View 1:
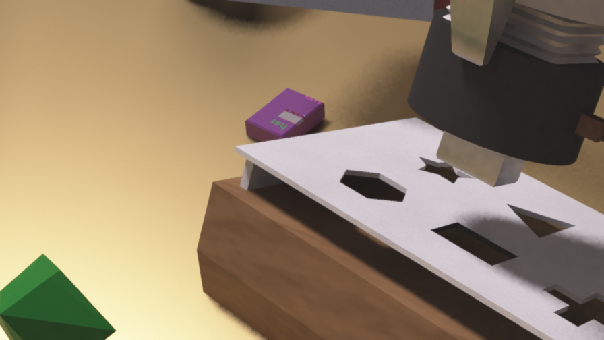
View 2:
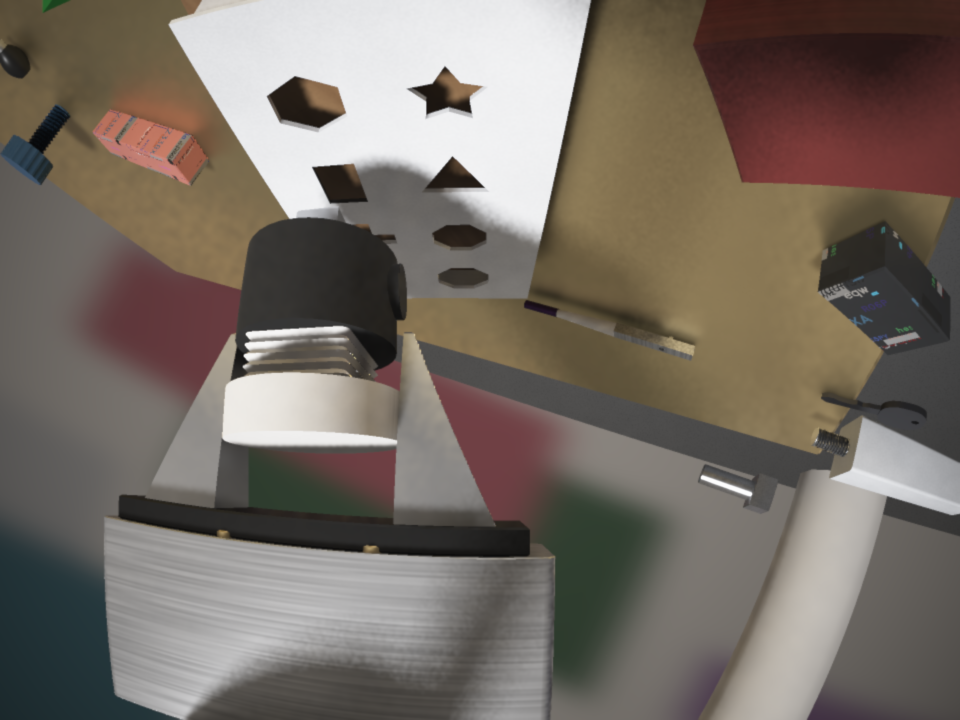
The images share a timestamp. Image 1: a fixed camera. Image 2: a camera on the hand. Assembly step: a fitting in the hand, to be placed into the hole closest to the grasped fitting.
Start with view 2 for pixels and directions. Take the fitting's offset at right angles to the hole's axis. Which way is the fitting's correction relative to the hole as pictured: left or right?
Right
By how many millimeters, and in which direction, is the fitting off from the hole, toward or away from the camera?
5.9 mm toward the camera
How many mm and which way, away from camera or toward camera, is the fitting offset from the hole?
5.9 mm toward the camera.
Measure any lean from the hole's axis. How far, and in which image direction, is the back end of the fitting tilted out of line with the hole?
2.3° to the right
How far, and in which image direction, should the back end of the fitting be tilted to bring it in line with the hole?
2.3° to the left
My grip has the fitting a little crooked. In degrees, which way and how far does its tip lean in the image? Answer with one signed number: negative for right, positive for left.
2.3°
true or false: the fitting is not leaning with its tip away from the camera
false
